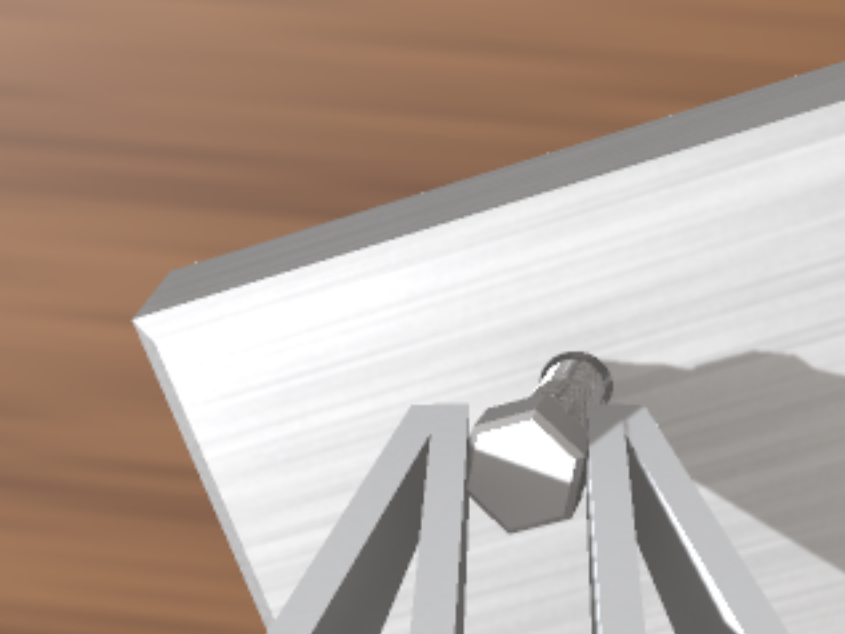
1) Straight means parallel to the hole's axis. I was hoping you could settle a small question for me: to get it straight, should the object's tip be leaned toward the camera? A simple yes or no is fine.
Yes
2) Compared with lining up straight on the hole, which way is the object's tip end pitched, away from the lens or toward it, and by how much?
Away from the lens, 8°
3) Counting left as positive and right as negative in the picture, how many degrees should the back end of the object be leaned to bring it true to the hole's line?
-7°
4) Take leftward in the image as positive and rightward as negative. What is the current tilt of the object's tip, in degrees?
-7°
